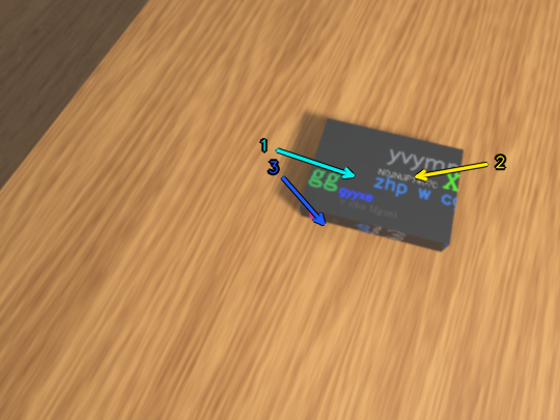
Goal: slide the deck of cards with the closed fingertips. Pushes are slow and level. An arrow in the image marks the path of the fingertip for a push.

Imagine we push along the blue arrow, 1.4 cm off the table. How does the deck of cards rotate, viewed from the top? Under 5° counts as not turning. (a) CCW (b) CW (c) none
a
